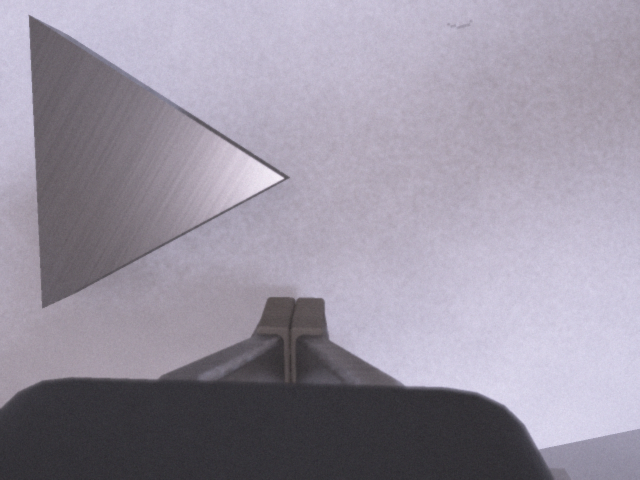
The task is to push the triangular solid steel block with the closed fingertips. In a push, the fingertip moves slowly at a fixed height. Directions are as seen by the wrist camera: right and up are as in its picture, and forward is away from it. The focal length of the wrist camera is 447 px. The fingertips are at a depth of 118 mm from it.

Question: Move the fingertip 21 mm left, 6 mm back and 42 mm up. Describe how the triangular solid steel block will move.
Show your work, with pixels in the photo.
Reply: The push goes from [296, 329] to [211, 166].
In the photo, it goes mostly up.
The center of mass is at [131, 172]. Projected to the push's height, it's at [125, 171].
The push's line passes right of the center of mass.
Pushing up, right of the center of mass, turns it counterclockwise.
Answer: It slides, and turns counterclockwise by about 30° (seen from above).
